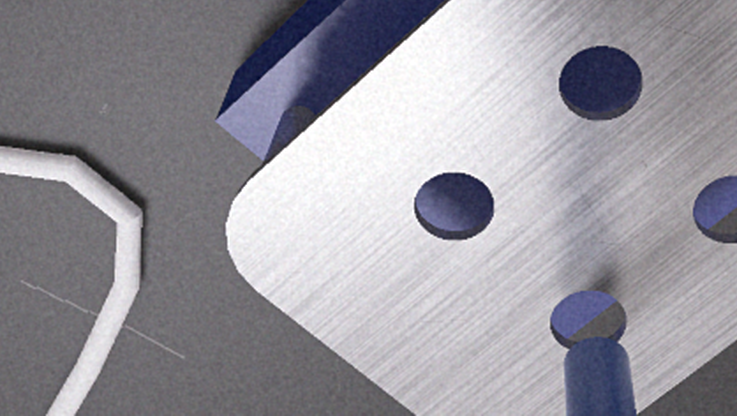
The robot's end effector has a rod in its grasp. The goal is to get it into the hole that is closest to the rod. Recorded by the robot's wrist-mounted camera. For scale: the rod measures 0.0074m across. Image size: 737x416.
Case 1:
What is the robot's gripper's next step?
It's lined up and straight, so slide it straight in.
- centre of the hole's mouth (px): [588, 322]
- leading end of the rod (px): [596, 363]
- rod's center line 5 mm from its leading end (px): [599, 396]
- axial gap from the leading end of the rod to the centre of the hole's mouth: 6.8 mm
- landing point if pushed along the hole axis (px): [592, 323]
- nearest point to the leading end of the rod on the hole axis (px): [591, 363]
